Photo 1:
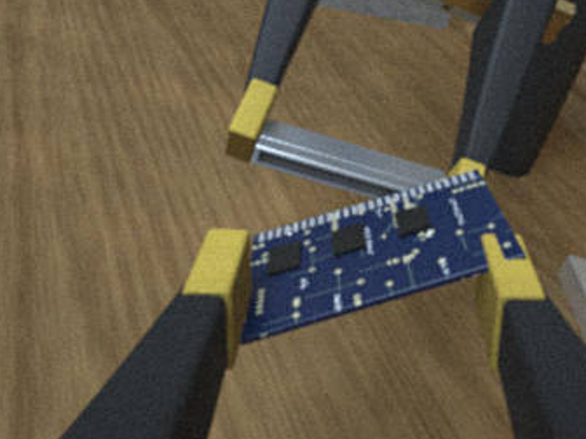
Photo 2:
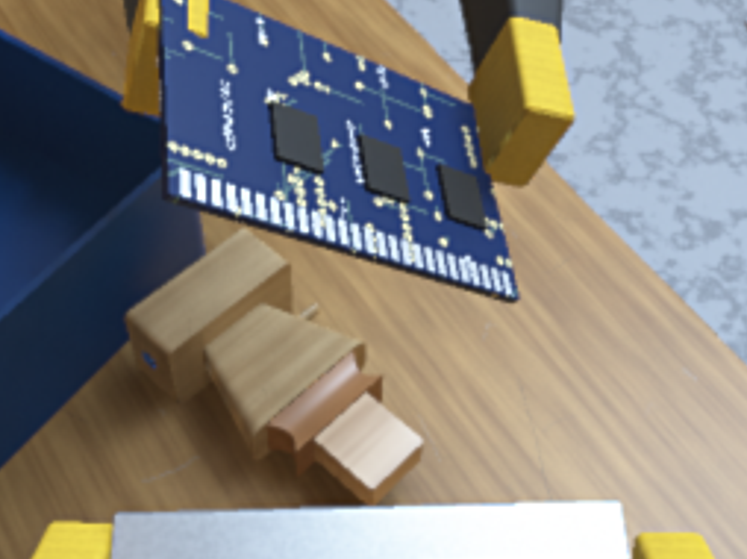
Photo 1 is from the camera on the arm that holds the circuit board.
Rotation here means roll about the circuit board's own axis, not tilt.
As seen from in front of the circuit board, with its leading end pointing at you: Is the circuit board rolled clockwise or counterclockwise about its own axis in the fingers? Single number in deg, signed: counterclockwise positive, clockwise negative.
-17

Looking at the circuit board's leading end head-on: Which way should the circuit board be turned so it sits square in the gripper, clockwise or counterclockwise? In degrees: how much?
Counterclockwise, 17 degrees
